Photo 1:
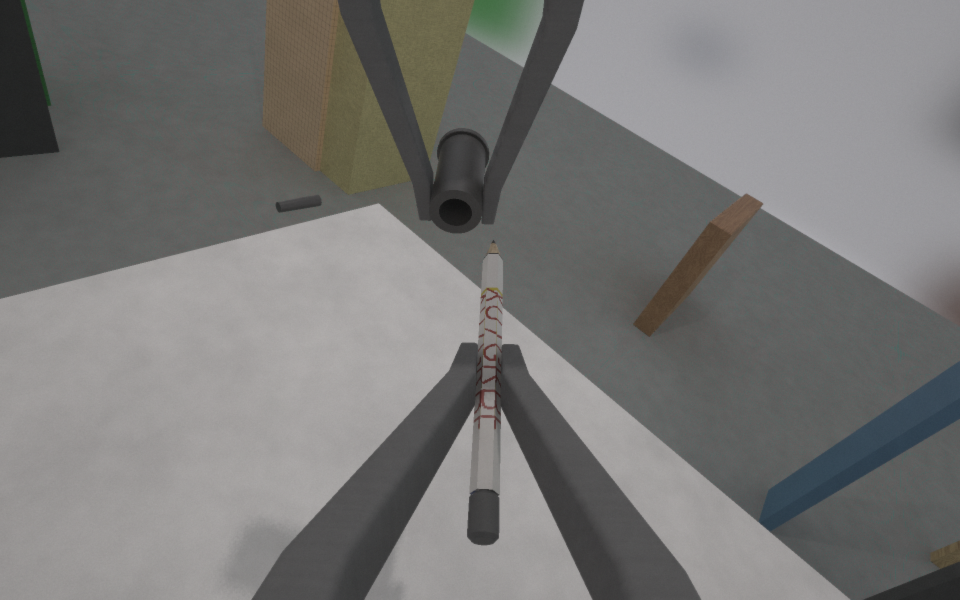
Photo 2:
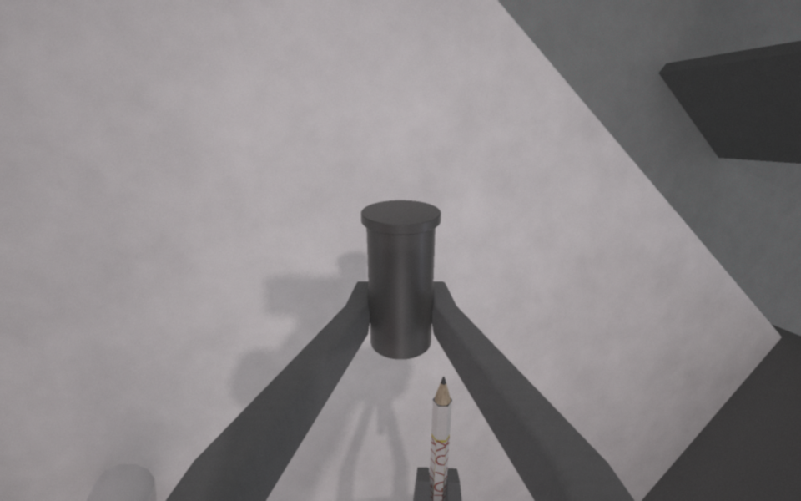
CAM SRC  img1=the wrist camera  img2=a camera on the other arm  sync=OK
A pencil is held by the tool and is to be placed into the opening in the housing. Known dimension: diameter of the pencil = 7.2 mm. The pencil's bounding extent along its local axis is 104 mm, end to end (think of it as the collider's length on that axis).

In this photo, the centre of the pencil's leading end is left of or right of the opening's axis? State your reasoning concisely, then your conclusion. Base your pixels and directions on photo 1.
Leading end at (493, 240), opening at (455, 212)
Gap along the axis ≈ 16.1 mm
Pushed straight in, it lands at (494, 214)
Its miss has a component of 39.2 px right
Scale that way ≈ 2.54 px/mm
Offset = 39.2 / 2.54 = 15.4 mm
Final answer: right
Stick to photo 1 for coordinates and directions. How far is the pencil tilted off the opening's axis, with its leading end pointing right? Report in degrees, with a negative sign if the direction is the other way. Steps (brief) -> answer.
Leading end at (493, 240)
50 mm back along its center line: (489, 347)
If it were straight, that would be at (489, 347)
The difference has a component of 0.0 px left
At about 3.34 px/mm, that's 0.0 / 3.34 = 0.0 mm
Its tail end leans asin(0.0 / 50) = 0° that way
Final answer: 0
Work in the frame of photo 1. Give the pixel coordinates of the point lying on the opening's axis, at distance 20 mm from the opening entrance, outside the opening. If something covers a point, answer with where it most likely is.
(451, 245)
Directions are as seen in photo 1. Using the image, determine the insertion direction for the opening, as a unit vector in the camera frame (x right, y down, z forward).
[0.04, -0.72, 0.69]
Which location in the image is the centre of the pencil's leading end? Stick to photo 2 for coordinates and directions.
(443, 377)
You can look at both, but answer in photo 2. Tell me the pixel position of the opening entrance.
(400, 339)
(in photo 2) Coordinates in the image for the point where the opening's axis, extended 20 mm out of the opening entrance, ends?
(400, 385)
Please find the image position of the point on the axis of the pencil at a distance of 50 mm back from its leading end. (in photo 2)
(438, 473)
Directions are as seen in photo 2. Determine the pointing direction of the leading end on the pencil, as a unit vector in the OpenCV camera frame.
[0.00, -0.92, -0.40]
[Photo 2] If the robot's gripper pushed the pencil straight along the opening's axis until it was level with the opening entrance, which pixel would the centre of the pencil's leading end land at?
(445, 340)
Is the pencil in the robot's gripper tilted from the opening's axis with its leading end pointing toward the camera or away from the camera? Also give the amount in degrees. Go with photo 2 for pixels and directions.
0°
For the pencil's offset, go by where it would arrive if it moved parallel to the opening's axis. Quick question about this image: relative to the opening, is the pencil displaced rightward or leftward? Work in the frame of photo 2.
It's displaced rightward.
